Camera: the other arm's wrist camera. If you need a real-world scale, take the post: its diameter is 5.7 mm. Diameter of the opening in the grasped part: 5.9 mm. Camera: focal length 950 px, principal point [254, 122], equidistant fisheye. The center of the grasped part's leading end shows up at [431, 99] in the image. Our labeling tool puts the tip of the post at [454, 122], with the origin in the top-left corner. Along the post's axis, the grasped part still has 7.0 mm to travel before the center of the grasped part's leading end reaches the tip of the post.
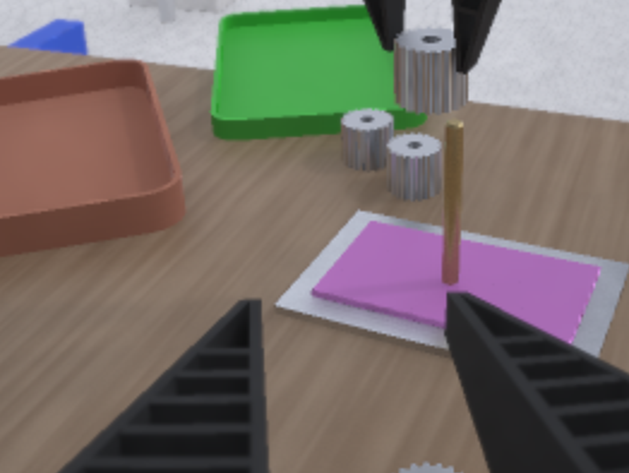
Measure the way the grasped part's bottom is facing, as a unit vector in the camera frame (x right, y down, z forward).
[0.07, 0.91, 0.42]
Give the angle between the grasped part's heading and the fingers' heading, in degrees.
10
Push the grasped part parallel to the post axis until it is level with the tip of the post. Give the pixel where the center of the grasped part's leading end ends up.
[431, 121]
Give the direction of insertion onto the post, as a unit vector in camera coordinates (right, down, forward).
[0.07, 0.91, 0.42]
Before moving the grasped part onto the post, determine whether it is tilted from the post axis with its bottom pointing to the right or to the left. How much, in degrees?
0 degrees
